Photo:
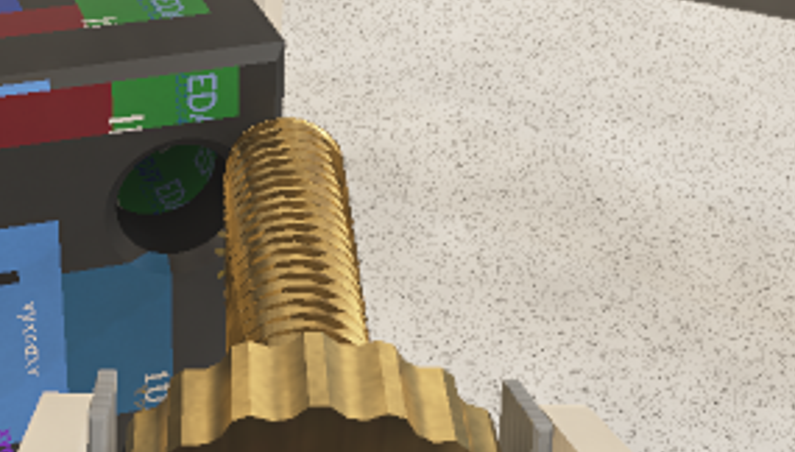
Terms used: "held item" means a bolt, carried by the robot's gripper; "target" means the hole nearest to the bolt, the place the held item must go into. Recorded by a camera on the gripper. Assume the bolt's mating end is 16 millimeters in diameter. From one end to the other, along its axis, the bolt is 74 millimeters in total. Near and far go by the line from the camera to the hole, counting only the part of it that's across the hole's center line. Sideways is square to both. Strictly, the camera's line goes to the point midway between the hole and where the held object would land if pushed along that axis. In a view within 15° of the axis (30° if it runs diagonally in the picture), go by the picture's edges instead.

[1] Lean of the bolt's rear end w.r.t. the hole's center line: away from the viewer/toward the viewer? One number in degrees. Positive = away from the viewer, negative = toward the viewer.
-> -8
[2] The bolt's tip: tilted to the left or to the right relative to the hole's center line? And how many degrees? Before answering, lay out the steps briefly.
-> Tip at (284,167)
50 mm back along its center line: (302,405)
If it were straight, that would be at (436,397)
The difference has a component of 119.2 px to the left
At about 9.59 px/mm, that's 119.2 / 9.59 = 12.4 mm
Its rear end leans asin(12.4 / 50) = 14° that way, so its tip points to the right
So: right, 14°
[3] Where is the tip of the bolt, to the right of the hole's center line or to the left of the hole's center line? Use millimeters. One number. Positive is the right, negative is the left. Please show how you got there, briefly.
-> Tip at (284,167), hole at (181,207)
Gap along the axis ≈ 2.2 mm
Pushed straight in, it lands at (279,159)
Its miss has a component of 108.4 px to the right
Scale that way ≈ 7.55 px/mm
Offset = 108.4 / 7.55 = 14.4 mm
So: 14.4
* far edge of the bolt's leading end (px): (306,209)
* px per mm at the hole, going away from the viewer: 6.2
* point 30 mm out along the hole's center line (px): (250,338)
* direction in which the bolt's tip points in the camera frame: [-0.01, -0.50, 0.86]
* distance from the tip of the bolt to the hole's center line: 14.4 mm
